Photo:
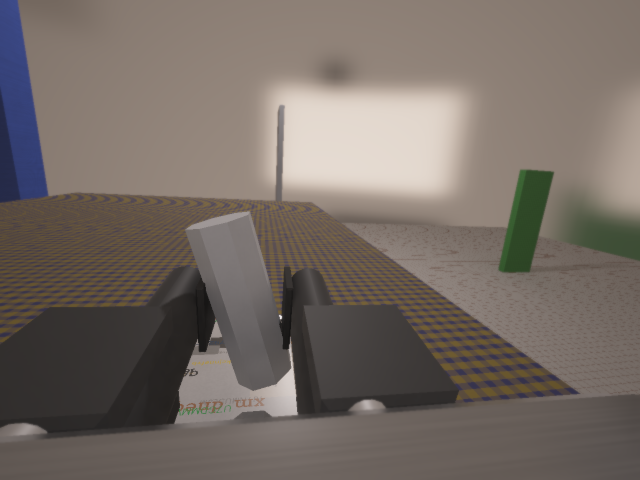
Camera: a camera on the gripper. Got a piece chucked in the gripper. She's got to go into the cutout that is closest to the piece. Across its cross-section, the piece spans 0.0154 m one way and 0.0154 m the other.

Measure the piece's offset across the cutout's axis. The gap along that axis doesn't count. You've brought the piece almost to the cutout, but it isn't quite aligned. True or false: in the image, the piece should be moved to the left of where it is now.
True
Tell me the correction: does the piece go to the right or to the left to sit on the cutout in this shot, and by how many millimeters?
To the left, 4 millimeters
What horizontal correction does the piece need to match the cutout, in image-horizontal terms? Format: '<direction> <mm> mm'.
left 4 mm
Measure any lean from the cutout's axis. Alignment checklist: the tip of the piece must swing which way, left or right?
left
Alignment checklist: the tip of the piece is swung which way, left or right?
right
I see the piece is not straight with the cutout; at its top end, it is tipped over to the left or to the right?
It is tipped to the left.
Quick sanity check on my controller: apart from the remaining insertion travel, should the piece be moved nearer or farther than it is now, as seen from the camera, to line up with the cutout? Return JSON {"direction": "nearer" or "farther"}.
{"direction": "nearer"}
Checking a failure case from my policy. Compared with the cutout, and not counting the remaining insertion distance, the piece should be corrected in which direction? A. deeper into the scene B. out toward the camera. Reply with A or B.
B
